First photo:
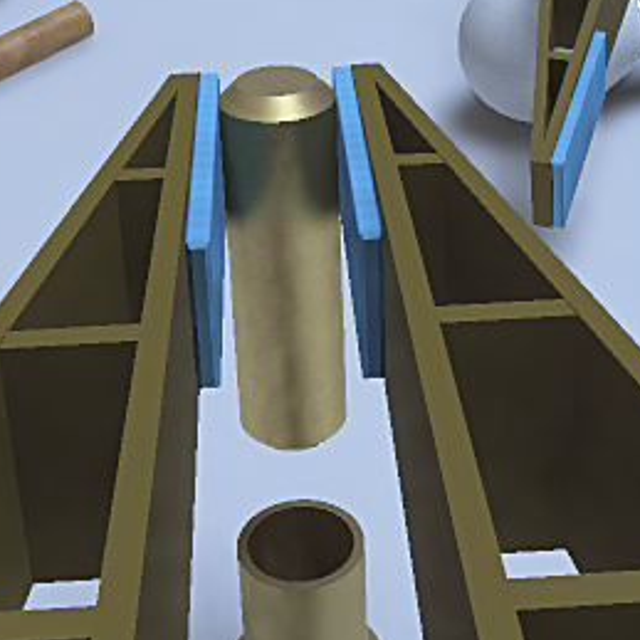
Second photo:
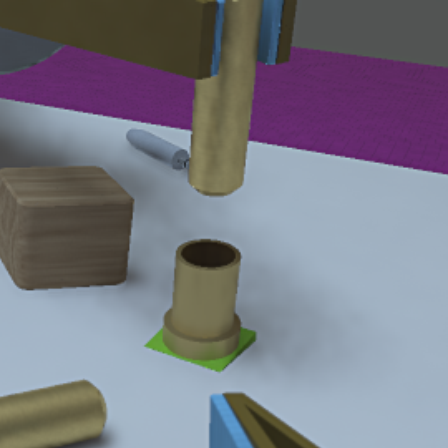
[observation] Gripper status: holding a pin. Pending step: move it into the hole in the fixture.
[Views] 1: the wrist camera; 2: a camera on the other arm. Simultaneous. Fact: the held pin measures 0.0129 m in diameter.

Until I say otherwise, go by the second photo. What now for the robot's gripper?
It's lined up and straight, so push it straight in.
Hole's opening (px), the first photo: (300, 542)
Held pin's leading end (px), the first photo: (294, 427)
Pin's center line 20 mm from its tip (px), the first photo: (286, 284)
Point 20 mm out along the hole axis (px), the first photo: (293, 410)
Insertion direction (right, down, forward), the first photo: [0.04, 0.93, 0.37]
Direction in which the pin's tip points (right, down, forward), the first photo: [0.04, 0.93, 0.37]
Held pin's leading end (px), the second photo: (214, 188)
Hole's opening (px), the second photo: (208, 254)
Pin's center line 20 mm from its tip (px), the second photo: (222, 104)
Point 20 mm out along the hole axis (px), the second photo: (215, 178)
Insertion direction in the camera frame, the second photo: [0.01, 0.80, 0.61]
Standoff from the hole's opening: 17.4 mm
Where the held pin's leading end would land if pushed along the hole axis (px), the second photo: (208, 254)
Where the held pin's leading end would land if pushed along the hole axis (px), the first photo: (300, 542)
